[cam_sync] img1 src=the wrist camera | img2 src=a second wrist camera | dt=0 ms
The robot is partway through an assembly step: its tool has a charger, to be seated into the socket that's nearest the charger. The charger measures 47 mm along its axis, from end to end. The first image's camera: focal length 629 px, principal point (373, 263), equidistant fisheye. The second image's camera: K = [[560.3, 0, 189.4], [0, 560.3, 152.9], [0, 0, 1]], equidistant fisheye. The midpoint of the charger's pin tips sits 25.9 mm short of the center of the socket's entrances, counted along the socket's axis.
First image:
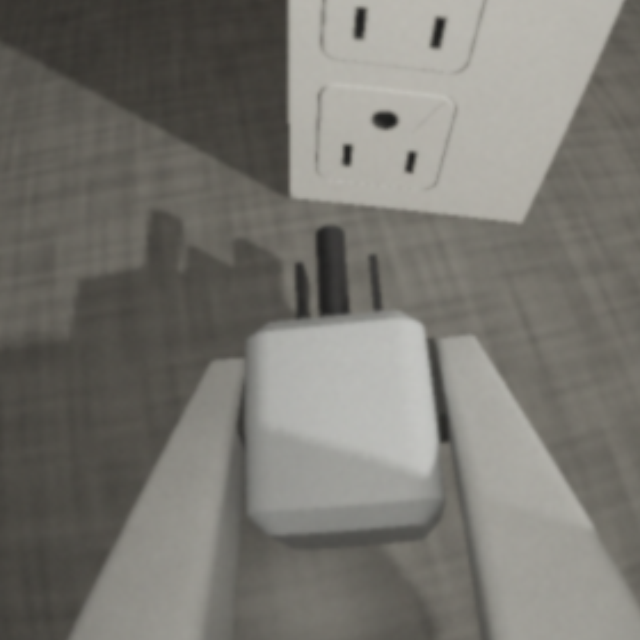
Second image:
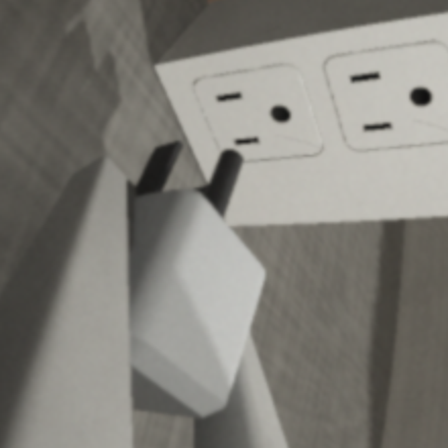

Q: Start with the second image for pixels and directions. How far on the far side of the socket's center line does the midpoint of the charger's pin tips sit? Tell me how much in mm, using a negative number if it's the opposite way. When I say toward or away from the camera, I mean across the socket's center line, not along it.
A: -4.6
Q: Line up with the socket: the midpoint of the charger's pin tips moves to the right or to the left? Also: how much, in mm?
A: 4.8 mm right
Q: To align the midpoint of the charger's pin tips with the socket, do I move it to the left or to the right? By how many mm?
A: 4.8 mm right
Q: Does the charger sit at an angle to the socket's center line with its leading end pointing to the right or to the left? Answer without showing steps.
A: left
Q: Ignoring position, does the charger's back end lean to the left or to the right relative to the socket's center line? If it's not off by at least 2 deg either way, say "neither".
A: right
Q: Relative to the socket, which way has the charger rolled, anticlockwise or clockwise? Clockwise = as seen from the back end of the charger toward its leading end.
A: anticlockwise
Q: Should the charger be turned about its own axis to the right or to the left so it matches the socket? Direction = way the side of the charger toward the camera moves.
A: right
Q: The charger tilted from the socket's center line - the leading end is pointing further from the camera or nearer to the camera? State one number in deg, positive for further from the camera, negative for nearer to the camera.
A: -6.1
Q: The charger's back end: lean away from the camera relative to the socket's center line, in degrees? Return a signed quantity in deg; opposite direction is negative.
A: 6.1
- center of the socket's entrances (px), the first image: (381, 141)
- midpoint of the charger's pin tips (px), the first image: (334, 250)
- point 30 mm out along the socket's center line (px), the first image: (371, 274)
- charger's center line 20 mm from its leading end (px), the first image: (340, 360)
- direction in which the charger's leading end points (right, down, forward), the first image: [-0.08, -0.85, 0.52]
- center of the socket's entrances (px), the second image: (257, 117)
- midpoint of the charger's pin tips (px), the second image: (208, 161)
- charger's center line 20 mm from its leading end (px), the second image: (174, 243)
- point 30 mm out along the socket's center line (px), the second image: (214, 201)
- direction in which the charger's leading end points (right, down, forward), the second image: [0.31, -0.70, 0.64]
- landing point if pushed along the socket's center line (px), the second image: (246, 93)
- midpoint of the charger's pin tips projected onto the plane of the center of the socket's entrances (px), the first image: (347, 139)
